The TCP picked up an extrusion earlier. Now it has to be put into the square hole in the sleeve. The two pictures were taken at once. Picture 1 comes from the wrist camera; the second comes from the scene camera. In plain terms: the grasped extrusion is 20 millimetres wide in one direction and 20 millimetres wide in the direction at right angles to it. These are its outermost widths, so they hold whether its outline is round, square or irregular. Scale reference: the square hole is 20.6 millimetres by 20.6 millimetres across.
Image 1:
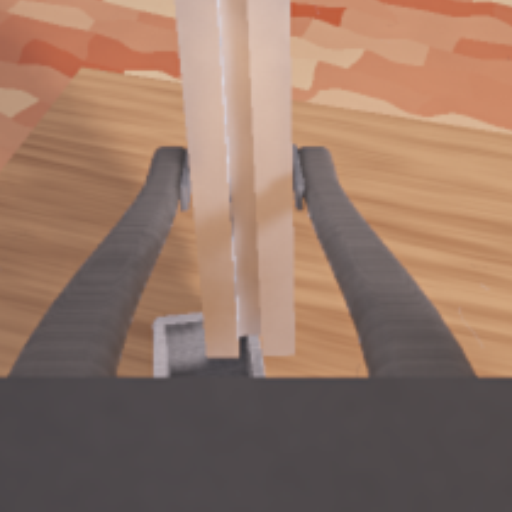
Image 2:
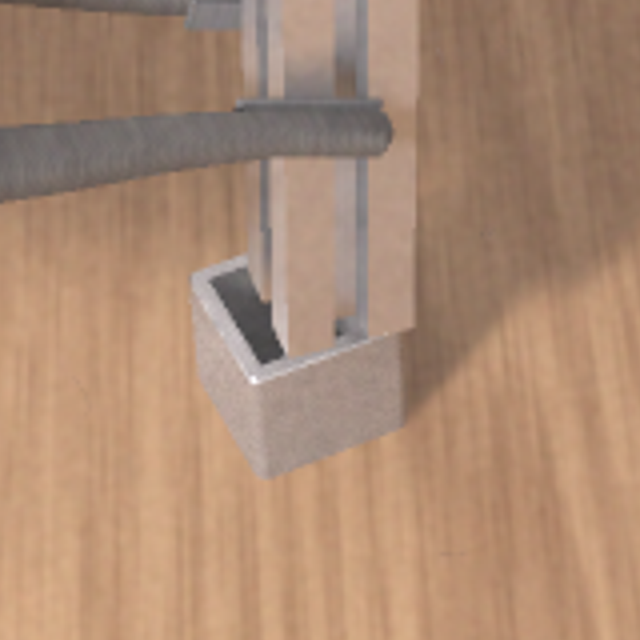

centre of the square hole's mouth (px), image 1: [207, 356]
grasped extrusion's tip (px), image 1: [250, 320]
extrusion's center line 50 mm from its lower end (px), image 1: [242, 152]
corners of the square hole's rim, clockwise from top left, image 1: [164, 324], [245, 316], [255, 391], [166, 401]
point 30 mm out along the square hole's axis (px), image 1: [201, 270]
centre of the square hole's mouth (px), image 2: [294, 300]
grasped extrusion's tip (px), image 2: [330, 299]
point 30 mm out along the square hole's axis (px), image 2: [284, 163]
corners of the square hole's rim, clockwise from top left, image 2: [207, 279], [327, 236], [382, 320], [260, 366]
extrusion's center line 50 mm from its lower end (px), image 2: [328, 52]
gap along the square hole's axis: 9.5 mm
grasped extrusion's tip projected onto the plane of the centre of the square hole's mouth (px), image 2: [332, 341]
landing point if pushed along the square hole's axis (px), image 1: [251, 345]
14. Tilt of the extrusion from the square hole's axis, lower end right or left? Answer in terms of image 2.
left
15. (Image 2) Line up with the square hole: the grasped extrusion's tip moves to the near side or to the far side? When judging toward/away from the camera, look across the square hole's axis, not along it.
far side
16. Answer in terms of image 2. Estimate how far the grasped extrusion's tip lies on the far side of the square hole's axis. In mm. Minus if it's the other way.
-9.3
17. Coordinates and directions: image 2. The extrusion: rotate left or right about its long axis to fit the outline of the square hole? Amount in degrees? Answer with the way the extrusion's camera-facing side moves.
right, 6.2 deg
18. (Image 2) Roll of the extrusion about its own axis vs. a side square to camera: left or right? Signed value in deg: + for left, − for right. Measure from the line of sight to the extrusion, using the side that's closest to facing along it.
-18.2
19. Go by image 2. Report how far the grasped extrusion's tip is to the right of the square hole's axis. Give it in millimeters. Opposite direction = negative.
5.5
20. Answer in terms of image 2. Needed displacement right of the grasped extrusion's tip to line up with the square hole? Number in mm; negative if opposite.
-5.5
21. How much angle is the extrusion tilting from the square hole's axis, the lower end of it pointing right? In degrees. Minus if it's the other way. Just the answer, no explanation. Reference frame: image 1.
0.8
